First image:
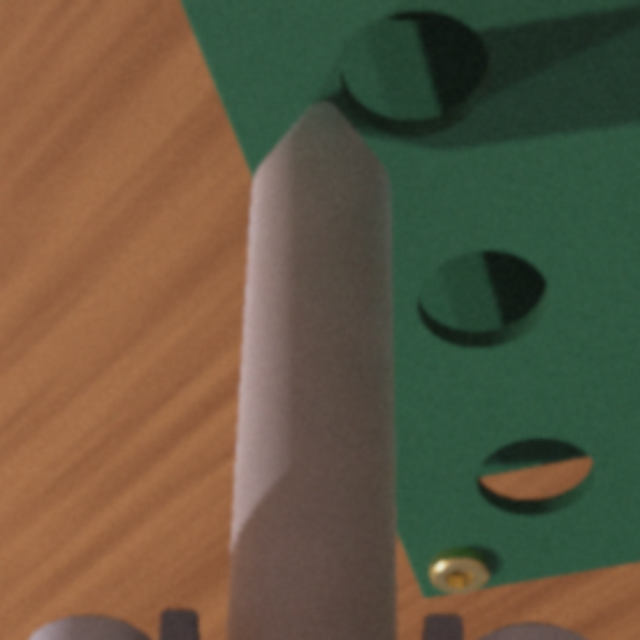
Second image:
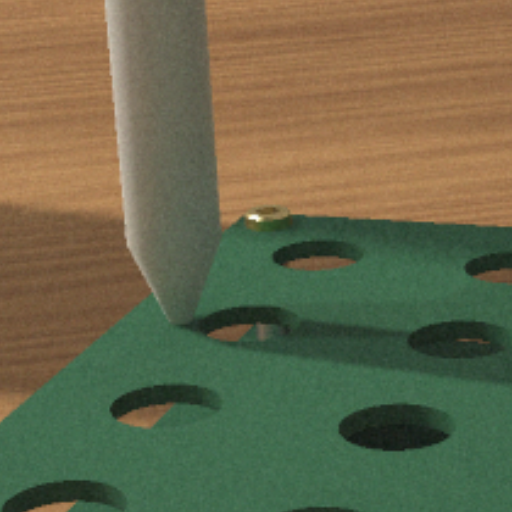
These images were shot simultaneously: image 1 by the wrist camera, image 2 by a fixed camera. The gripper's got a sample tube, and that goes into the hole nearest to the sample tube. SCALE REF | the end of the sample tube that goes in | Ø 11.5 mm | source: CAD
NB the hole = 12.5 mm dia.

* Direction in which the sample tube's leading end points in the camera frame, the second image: [0.05, 0.91, 0.42]
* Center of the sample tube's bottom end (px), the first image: [322, 115]
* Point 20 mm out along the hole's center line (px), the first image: [421, 232]
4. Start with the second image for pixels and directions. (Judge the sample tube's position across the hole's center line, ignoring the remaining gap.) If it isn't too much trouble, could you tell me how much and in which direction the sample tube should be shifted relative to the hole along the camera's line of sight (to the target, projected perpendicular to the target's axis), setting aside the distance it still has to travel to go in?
2 mm toward the camera
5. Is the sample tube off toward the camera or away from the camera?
away from the camera
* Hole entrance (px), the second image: [249, 323]
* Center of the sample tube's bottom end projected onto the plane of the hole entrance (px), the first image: [322, 114]
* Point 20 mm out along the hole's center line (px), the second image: [240, 163]
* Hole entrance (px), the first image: [415, 75]
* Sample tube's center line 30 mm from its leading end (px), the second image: [161, 78]
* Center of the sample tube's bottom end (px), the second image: [180, 320]
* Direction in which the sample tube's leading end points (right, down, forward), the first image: [0.06, -0.80, 0.59]
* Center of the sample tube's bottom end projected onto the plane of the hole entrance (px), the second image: [180, 321]
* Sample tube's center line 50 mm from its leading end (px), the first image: [313, 566]
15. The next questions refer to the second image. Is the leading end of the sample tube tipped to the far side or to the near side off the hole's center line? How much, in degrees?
0°
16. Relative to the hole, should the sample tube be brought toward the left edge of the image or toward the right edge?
It should be brought toward the right edge.
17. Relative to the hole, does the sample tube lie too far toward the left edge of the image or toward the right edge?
It lies too far toward the left edge.
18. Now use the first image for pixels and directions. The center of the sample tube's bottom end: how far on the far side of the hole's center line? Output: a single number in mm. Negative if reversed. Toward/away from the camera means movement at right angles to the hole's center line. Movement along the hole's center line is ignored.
3
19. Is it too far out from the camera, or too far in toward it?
Too far out from the camera, 3 mm.
